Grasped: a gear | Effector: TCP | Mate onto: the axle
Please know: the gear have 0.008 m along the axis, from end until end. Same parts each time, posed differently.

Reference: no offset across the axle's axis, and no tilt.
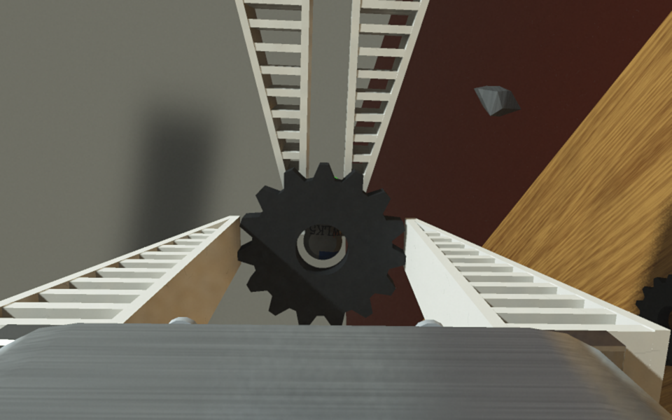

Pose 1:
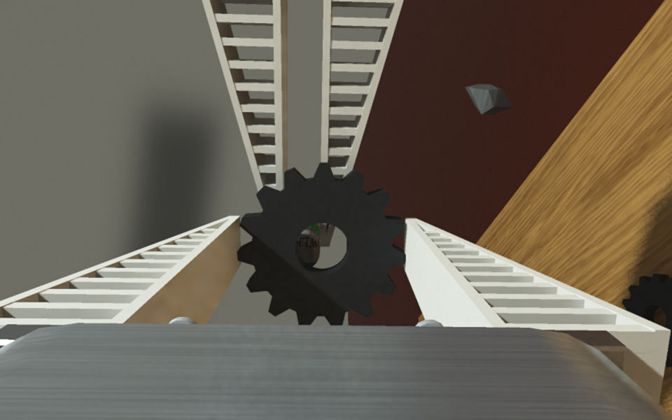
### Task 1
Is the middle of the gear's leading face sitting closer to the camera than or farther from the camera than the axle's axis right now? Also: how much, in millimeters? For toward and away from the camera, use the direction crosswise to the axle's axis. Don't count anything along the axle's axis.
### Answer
Closer, 6.0 mm
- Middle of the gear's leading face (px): (322, 243)
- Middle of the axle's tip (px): (300, 254)
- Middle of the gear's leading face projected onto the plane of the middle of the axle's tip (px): (322, 240)
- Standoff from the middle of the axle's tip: 3.6 mm

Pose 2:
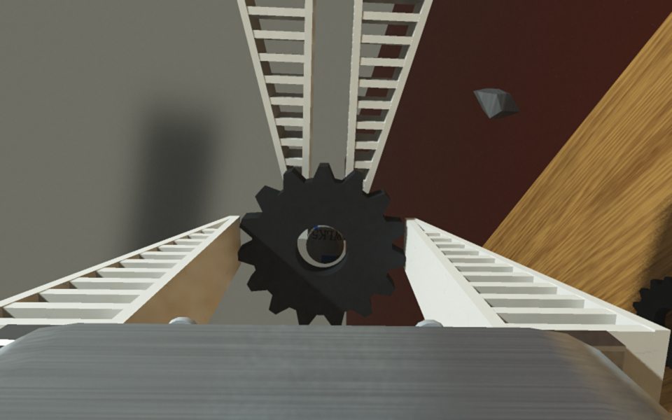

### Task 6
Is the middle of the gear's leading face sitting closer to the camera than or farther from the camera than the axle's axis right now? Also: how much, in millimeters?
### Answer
Closer, 2.6 mm
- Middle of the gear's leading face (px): (322, 243)
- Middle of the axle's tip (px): (324, 247)
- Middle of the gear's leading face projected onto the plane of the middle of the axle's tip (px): (323, 239)
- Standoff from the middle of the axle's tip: 4.8 mm

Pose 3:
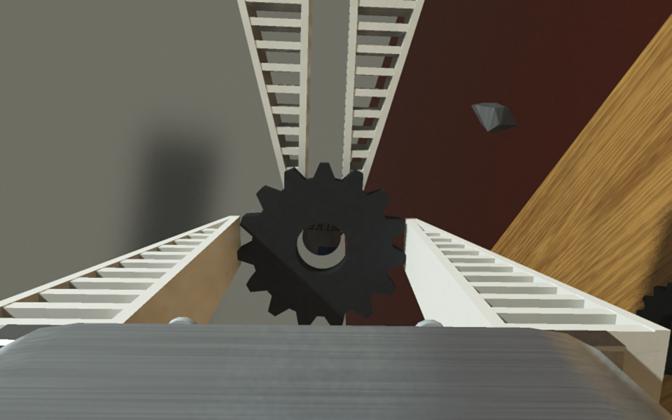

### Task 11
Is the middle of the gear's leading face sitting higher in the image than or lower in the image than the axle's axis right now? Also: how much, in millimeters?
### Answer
Lower, 1.6 mm
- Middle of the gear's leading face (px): (322, 243)
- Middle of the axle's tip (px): (321, 237)
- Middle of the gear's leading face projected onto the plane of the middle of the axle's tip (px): (322, 242)

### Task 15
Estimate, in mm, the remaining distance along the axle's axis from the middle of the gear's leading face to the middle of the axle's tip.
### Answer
Unclear from nearly end-on: probably 0 to 6 mm. A look from the side would settle it.

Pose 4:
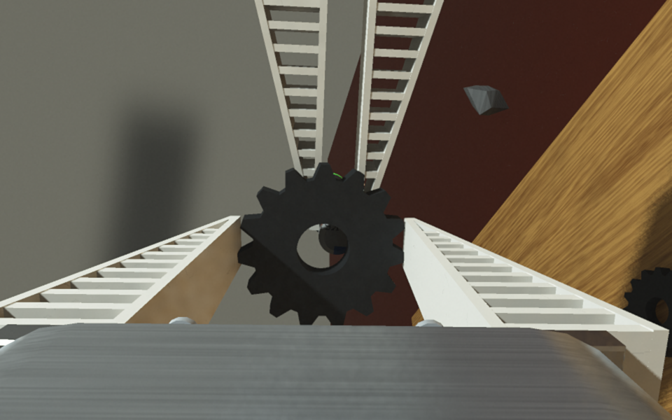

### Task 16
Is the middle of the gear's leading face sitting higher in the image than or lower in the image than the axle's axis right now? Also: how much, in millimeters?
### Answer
Lower, 0.3 mm
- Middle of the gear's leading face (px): (321, 243)
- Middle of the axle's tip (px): (337, 238)
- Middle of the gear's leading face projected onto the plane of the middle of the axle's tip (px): (321, 239)

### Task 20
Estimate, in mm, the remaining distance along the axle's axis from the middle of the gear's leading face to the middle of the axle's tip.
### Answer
Unclear from nearly end-on: probably 0 to 10 mm. A look from the side would settle it.

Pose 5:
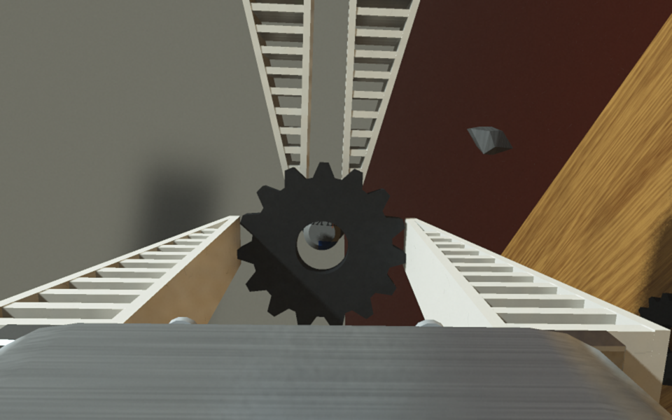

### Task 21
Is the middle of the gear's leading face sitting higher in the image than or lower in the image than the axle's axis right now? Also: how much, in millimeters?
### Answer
Lower, 2.8 mm
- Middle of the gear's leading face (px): (322, 244)
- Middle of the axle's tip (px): (321, 232)
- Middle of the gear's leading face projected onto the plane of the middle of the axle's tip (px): (323, 240)

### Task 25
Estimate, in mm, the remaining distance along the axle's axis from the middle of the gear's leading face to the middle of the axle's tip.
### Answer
Unclear from nearly end-on: probably 0 to 14 mm. A look from the side would settle it.

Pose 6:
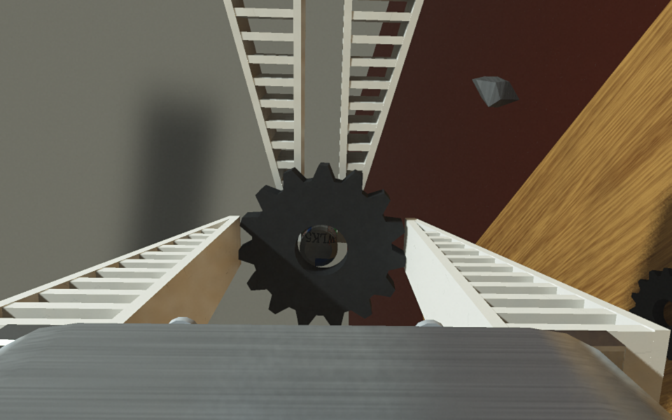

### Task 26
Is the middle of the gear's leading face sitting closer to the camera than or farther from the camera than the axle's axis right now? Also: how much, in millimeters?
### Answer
Closer, 3.6 mm
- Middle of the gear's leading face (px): (323, 243)
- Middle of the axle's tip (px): (318, 250)
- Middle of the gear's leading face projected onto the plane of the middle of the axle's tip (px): (323, 240)
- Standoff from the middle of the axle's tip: 3.2 mm

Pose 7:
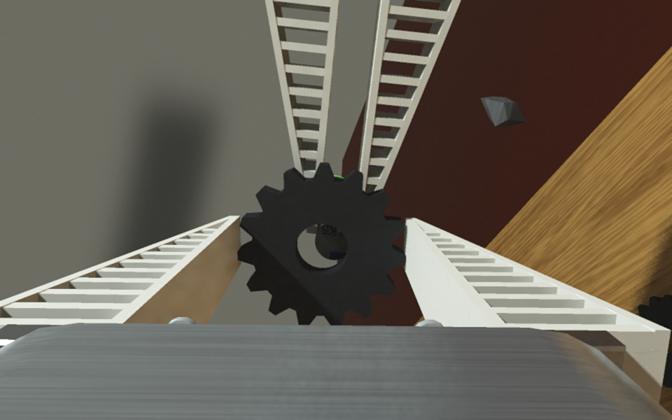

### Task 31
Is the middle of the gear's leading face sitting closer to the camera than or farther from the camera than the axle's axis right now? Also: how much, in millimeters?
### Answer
Closer, 0.3 mm
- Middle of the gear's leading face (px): (322, 243)
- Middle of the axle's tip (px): (334, 243)
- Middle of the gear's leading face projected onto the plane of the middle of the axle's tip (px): (322, 241)
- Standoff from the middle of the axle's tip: 2.3 mm
